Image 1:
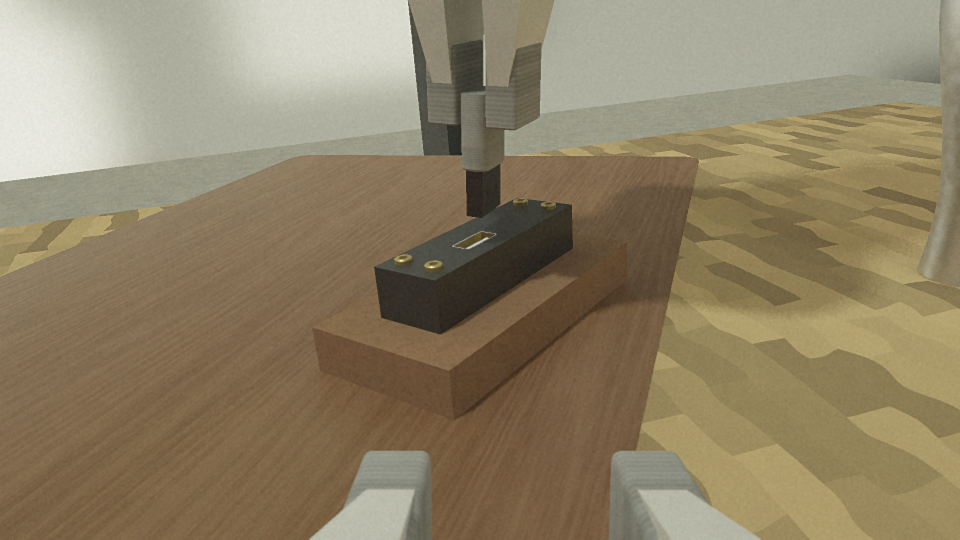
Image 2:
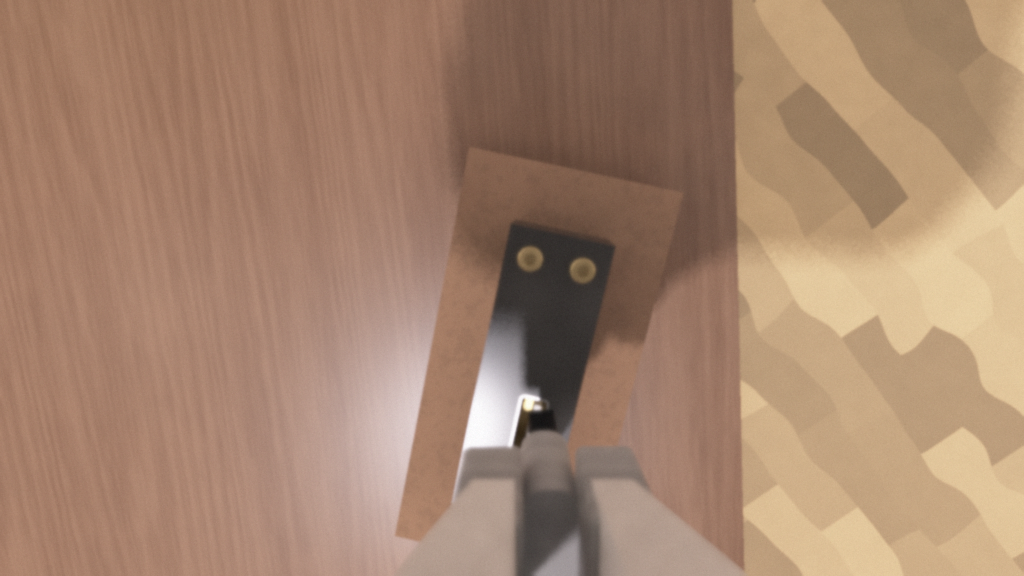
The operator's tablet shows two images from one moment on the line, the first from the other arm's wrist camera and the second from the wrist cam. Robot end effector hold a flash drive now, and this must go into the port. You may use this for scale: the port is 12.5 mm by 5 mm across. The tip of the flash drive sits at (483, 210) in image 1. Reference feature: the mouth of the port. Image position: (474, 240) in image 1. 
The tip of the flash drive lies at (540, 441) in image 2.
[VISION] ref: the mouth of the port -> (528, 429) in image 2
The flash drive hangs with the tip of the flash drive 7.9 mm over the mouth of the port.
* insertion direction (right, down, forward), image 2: [0.07, -0.17, 0.98]
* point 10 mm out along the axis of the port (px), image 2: (525, 452)
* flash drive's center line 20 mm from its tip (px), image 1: (483, 133)
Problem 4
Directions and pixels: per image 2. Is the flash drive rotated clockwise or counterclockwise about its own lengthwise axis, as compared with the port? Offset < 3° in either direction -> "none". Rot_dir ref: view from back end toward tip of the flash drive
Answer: counterclockwise
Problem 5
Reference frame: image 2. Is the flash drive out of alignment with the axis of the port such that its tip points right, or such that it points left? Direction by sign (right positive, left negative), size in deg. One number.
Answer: -3.8
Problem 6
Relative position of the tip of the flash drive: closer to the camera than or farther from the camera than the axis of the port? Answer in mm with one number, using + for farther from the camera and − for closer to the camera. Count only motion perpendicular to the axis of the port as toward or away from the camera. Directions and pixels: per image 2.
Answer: -1.5
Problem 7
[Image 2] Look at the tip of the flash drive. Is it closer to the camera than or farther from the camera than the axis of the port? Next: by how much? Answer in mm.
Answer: 1.5 mm closer
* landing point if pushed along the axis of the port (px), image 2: (541, 423)
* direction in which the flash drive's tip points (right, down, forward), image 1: [0.01, 0.92, 0.39]
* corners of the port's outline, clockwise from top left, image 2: (522, 396), (547, 402), (533, 462), (508, 456)
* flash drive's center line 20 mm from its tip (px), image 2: (546, 499)
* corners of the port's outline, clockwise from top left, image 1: (452, 246), (481, 231), (496, 234), (468, 249)
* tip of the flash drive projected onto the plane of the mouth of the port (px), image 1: (486, 239)
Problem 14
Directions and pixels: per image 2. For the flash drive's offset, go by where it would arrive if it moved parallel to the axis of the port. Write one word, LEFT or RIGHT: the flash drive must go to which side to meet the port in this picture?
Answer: LEFT
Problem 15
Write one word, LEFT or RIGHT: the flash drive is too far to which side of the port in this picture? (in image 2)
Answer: RIGHT
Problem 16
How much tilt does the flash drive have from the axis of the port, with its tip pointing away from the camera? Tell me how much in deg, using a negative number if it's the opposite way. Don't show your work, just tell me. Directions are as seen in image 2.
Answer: 0.5
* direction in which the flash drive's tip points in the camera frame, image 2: [0.00, -0.17, 0.99]
